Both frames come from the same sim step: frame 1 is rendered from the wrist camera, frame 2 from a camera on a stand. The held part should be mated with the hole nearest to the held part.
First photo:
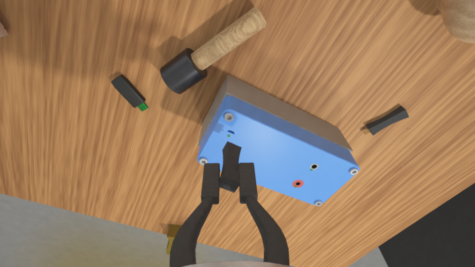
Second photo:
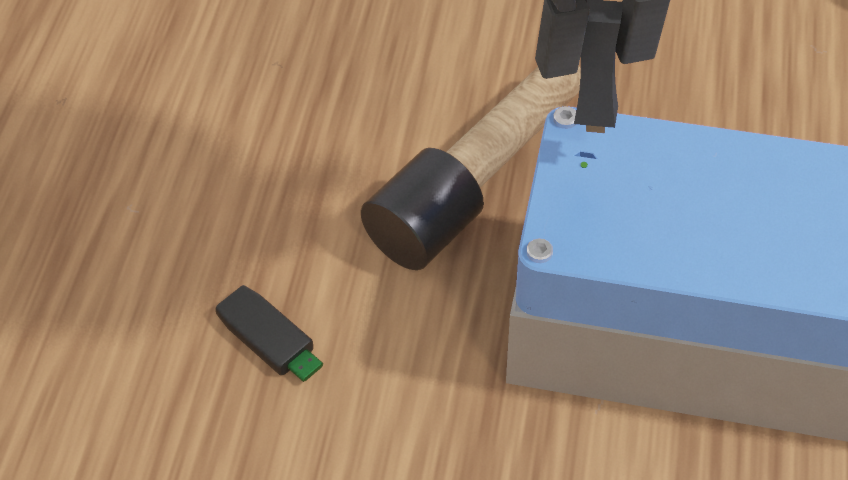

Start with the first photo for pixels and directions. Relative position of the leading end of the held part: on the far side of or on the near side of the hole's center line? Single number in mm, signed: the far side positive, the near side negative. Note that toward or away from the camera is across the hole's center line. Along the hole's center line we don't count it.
2
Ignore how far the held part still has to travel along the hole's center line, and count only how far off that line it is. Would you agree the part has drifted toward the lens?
No
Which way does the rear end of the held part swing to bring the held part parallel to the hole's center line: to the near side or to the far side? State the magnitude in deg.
Far side, 5°
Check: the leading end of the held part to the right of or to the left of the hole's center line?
Right
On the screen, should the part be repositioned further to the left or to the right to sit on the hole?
It should be repositioned further to the left.
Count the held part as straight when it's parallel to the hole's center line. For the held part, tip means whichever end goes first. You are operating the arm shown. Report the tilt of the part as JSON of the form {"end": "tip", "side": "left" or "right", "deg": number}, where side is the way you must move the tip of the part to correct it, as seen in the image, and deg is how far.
{"end": "tip", "side": "left", "deg": 2}
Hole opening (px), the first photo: [231, 132]
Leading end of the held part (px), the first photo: [232, 143]
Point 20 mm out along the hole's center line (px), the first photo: [230, 149]
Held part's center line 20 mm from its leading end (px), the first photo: [230, 161]
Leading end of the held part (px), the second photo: [595, 131]
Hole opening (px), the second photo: [585, 154]
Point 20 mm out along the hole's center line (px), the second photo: [591, 105]
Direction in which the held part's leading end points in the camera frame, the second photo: [0.07, 0.65, 0.76]
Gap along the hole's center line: 12 mm
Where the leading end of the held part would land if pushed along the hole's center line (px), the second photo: [591, 159]
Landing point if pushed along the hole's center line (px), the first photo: [232, 134]
